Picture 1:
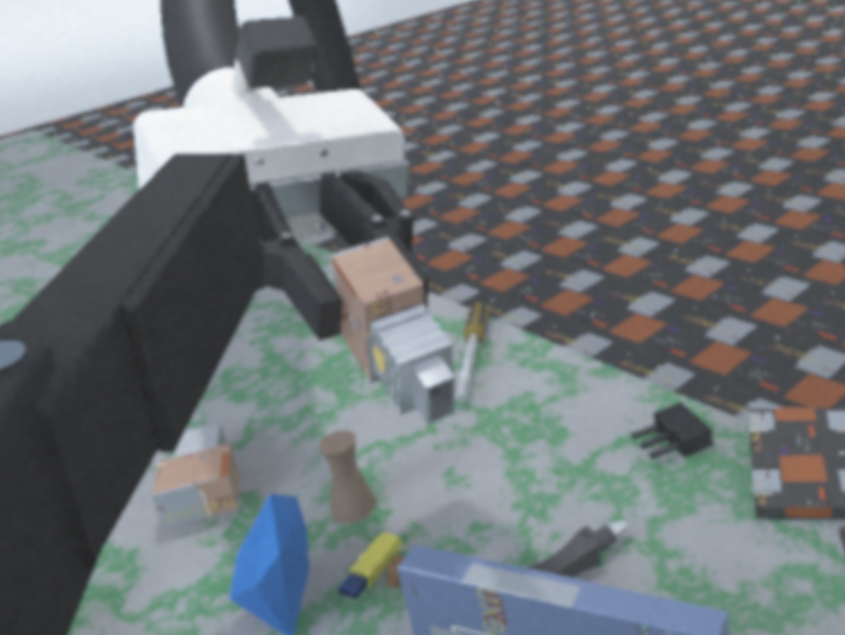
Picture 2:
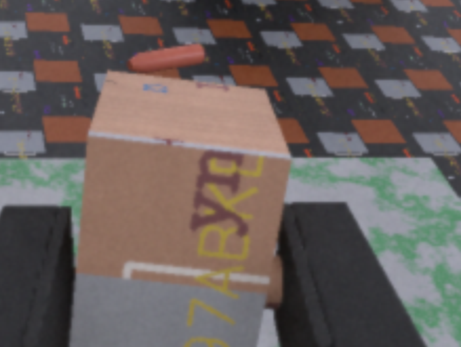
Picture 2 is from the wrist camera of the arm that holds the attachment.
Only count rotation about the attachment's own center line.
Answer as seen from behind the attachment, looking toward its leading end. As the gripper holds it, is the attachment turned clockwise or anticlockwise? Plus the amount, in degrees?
clockwise, 8°
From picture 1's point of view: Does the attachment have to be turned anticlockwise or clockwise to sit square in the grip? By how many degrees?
clockwise, 8°
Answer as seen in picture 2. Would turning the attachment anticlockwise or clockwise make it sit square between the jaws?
anticlockwise
